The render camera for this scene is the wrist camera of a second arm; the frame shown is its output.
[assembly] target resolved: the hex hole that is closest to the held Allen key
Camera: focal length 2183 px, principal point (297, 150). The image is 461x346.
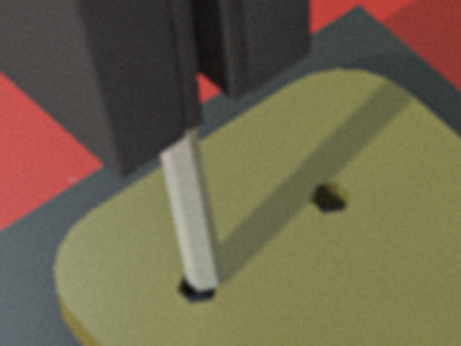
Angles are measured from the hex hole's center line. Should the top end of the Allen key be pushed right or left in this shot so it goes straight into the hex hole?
Right.

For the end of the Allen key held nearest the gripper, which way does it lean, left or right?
left

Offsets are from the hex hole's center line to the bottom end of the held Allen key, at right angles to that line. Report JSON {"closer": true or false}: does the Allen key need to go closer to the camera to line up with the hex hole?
{"closer": true}

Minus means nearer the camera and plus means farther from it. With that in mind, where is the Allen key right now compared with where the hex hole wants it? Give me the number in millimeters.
+0.8 mm

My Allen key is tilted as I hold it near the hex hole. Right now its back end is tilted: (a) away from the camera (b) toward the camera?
a

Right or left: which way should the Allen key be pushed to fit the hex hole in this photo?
It should be pushed to the left.

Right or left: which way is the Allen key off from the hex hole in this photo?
It's off to the right.

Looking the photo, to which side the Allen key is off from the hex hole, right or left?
Right
